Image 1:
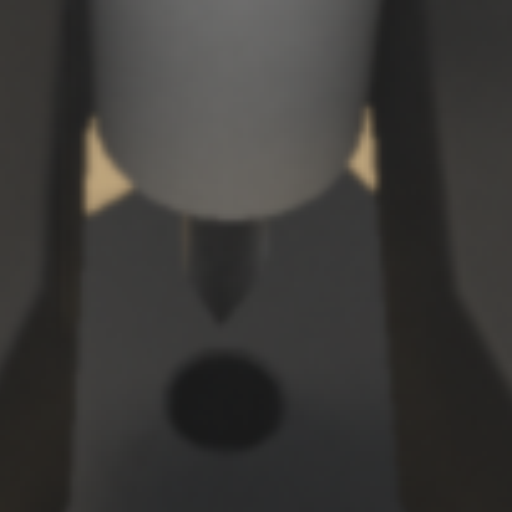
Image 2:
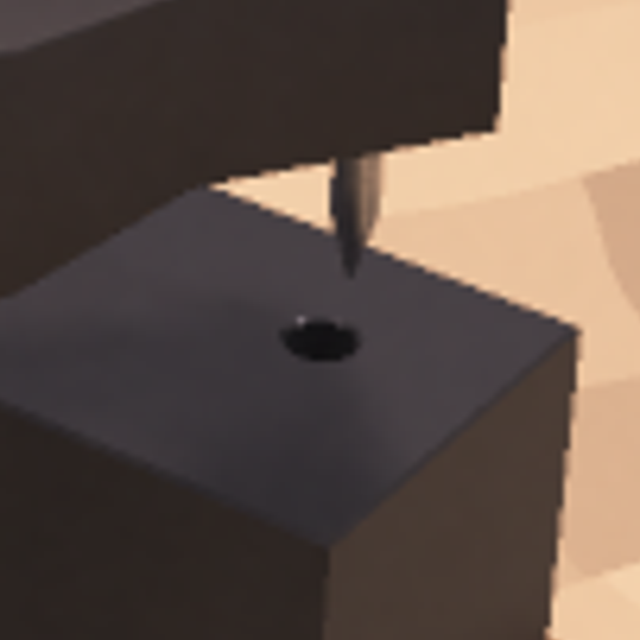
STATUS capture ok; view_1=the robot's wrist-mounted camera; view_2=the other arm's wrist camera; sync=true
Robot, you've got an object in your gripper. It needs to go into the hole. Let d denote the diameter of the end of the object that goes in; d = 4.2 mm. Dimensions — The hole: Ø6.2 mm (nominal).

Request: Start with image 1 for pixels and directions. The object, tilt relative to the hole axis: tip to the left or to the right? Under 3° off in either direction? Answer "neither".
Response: neither
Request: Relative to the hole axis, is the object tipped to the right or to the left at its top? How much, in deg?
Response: 0°
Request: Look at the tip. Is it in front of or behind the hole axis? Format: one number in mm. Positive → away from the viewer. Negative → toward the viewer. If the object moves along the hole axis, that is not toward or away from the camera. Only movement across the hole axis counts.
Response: 2.3
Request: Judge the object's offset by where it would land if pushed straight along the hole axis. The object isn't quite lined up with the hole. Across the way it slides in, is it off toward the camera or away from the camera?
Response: away
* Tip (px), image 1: (220, 319)
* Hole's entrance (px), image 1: (225, 400)
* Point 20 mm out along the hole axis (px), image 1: (234, 217)
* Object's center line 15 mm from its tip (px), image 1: (226, 171)
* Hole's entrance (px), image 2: (321, 338)
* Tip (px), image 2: (350, 275)
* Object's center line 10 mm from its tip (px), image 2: (357, 171)
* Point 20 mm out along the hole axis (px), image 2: (335, 130)
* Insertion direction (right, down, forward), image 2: [-0.03, 0.85, 0.53]
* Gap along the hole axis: 5.6 mm
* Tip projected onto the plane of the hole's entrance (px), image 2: (345, 332)
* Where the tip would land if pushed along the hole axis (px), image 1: (218, 365)
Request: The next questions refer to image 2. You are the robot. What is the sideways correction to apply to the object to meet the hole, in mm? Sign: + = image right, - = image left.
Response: -2.0 mm
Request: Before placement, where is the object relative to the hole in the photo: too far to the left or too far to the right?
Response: It's too far to the right.
